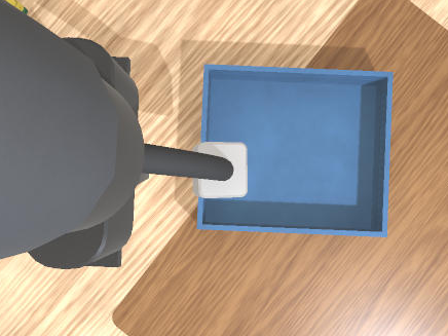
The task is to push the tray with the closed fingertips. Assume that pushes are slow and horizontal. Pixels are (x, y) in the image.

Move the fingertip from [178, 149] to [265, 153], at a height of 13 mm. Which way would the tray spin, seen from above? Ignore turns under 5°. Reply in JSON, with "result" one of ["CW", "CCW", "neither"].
{"result": "neither"}
